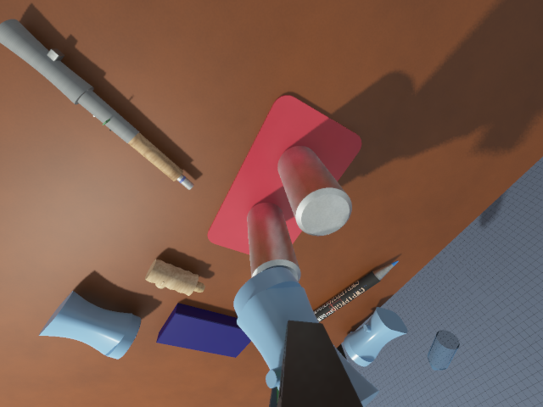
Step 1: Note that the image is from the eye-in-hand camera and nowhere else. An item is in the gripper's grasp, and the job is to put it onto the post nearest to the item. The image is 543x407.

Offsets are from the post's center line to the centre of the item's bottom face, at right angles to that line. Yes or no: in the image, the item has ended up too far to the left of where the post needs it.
Yes
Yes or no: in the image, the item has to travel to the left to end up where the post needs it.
No
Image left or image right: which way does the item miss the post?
Image left
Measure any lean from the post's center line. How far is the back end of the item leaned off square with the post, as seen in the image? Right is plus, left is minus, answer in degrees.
20°
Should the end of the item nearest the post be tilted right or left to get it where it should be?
right
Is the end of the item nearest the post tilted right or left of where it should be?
left
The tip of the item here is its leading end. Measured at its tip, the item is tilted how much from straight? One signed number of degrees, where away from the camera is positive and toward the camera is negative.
-7°
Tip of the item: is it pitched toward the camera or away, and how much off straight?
Toward, 7°
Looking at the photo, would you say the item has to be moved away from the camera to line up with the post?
Yes
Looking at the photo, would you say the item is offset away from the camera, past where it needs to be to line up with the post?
No
